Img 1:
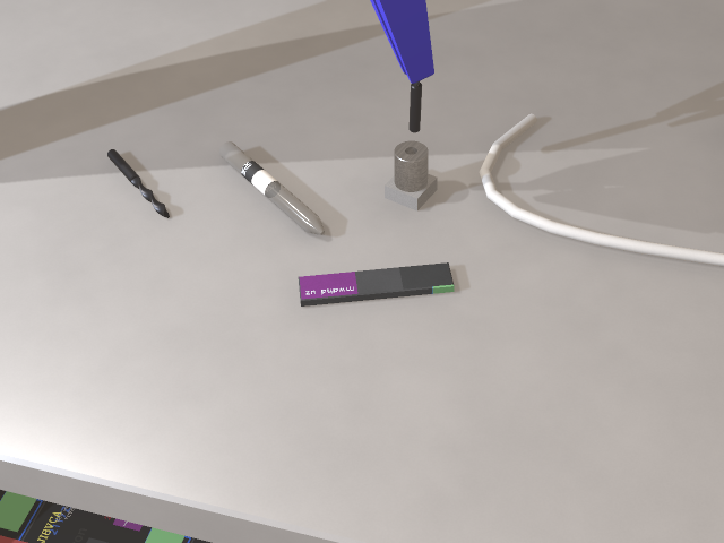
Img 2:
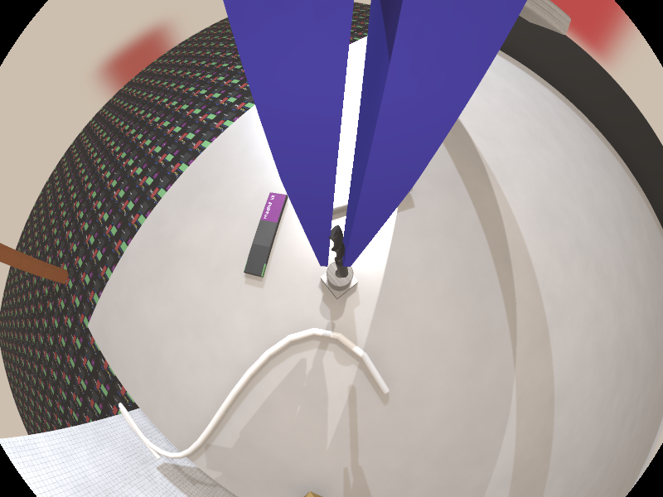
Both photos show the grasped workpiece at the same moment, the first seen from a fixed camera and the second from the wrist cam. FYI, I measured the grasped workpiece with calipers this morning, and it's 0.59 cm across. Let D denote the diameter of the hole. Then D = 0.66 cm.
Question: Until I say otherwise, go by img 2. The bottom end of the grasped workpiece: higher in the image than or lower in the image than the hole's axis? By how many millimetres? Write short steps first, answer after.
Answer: Leading end at [343, 273], hole at [339, 273]
Gap along the axis ≈ 11.9 mm
Pushed straight in, it lands at [343, 277]
Its miss has a component of 3.7 px down in the image
Scale that way ≈ 1.44 px/mm
Offset = 3.7 / 1.44 = 2.6 mm
=> 2.6 mm lower

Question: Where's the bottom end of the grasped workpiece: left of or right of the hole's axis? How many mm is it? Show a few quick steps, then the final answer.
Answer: Leading end at [343, 273], hole at [339, 273]
Gap along the axis ≈ 11.9 mm
Pushed straight in, it lands at [343, 277]
Its miss has a component of 3.0 px right
Scale that way ≈ 1.47 px/mm
Offset = 3.0 / 1.47 = 2.0 mm
=> 2.0 mm right

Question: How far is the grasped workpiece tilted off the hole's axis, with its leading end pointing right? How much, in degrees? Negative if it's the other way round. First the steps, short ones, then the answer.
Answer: Leading end at [343, 273]
50 mm back along its center line: [338, 248]
If it were straight, that would be at [347, 248]
The difference has a component of 10.0 px left
At about 2.34 px/mm, that's 10.0 / 2.34 = 4.3 mm
Its tail end leans asin(4.3 / 50) = 5° that way, so its leading end points right
=> 5

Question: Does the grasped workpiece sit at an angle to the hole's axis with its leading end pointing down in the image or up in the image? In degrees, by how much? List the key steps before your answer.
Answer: Leading end at [343, 273]
50 mm back along its center line: [338, 248]
If it were straight, that would be at [347, 248]
The difference has a component of 0.5 px up in the image
At about 2.22 px/mm, that's 0.5 / 2.22 = 0.2 mm
Its tail end leans asin(0.2 / 50) = 0° that way
=> 0 degrees
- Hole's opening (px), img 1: [411, 150]
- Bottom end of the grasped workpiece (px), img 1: [414, 129]
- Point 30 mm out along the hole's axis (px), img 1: [411, 104]
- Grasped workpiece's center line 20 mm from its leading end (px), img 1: [415, 100]
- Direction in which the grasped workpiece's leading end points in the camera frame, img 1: [0.01, 0.65, 0.76]
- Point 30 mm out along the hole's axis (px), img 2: [341, 261]
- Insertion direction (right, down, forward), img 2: [0.01, 0.29, 0.96]
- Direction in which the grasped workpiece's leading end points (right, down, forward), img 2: [0.10, 0.29, 0.95]
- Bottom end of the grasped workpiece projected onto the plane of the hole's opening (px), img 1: [414, 147]

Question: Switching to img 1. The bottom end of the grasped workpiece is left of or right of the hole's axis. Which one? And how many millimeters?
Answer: 1.7 mm right

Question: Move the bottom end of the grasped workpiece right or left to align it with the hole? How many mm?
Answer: 1.7 mm left
